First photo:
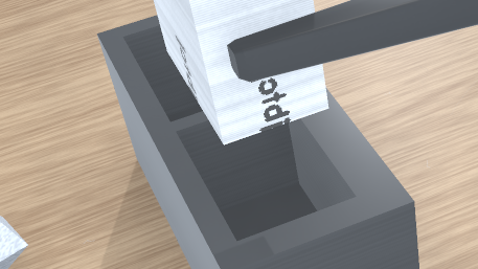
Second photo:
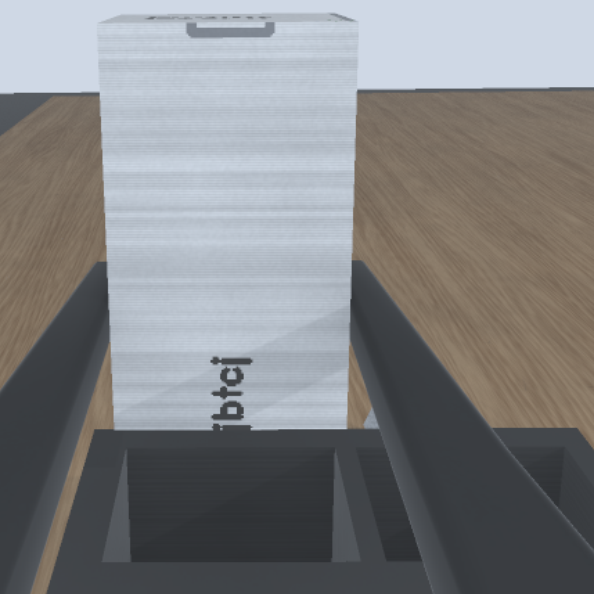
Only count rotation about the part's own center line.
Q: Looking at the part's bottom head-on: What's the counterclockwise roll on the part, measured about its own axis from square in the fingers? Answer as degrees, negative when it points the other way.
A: 0
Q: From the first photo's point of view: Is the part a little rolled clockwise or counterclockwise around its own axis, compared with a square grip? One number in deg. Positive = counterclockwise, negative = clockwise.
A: 0
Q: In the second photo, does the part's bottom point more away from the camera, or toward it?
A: away
